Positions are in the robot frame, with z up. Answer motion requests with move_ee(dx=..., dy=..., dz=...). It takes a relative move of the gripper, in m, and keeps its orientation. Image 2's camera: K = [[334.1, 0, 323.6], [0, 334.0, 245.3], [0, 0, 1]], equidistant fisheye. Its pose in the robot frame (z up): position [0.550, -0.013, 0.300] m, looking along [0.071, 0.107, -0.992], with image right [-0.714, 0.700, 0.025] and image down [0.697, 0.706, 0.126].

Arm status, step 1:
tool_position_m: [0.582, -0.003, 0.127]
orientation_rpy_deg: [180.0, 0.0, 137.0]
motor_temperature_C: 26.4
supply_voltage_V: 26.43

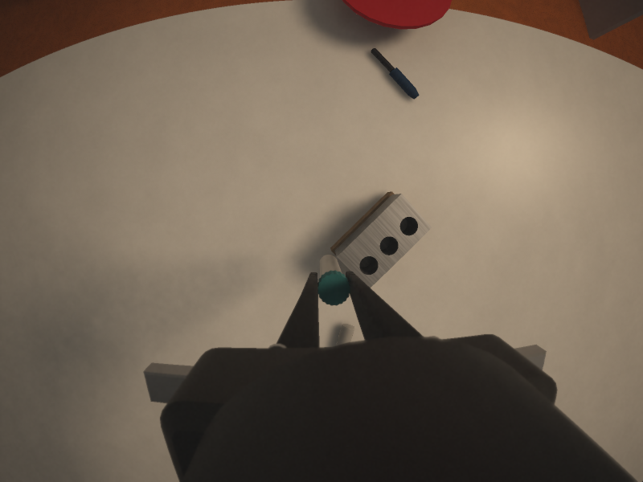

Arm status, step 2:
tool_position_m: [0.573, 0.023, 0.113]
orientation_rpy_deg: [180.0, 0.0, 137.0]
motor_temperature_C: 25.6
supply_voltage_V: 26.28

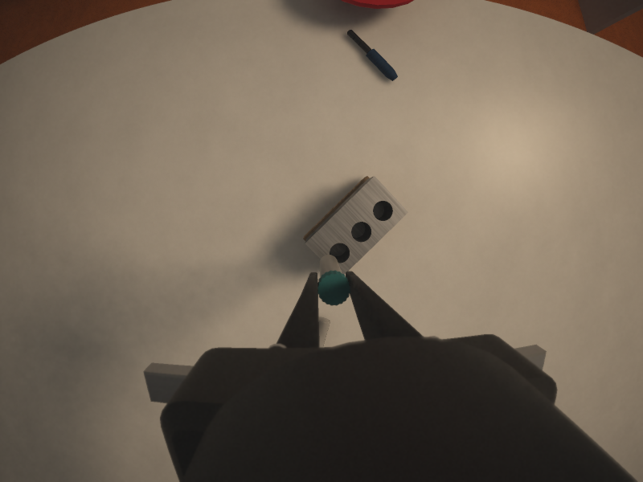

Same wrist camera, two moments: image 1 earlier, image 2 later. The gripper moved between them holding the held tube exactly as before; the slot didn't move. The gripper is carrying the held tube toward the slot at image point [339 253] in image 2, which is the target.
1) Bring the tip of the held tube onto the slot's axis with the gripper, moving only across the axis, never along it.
move_ee(dx=-0.010, dy=0.002, dz=0.000)

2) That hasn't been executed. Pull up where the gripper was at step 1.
[0.582, -0.003, 0.127]
